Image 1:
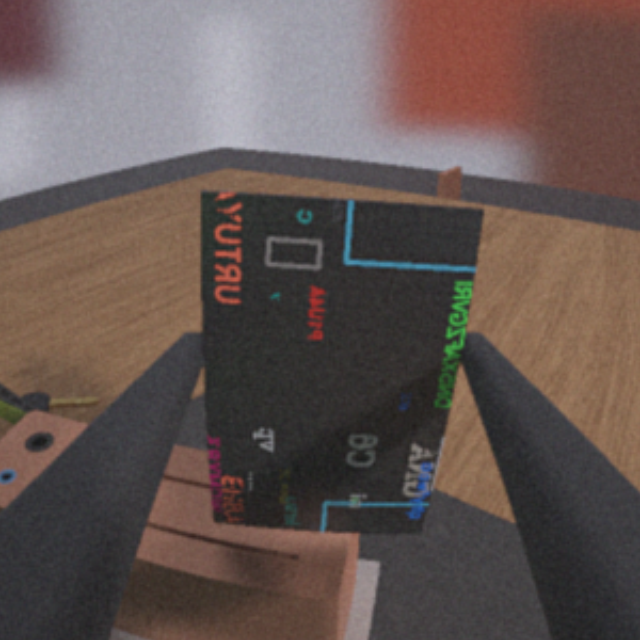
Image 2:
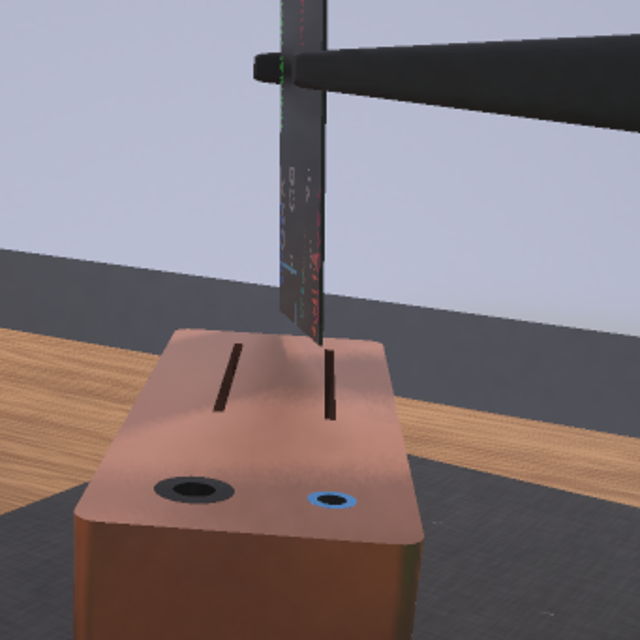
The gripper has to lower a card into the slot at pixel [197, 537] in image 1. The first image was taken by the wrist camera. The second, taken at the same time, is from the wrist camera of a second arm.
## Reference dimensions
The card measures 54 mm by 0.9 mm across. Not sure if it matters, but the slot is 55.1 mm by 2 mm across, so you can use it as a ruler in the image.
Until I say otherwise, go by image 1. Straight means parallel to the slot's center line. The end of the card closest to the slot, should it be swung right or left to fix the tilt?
It should be swung right.
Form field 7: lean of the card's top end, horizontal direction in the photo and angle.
Right, 4°
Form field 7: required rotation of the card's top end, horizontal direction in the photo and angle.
Left, 4°
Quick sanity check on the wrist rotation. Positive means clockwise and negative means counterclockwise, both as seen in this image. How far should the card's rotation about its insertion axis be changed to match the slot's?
10°
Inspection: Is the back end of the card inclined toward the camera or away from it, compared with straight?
The back end is inclined 2° away from the camera.
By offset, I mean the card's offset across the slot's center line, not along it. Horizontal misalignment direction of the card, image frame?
right
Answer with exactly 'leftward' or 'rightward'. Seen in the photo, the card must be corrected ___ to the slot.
leftward
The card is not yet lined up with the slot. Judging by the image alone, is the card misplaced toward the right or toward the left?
Toward the right
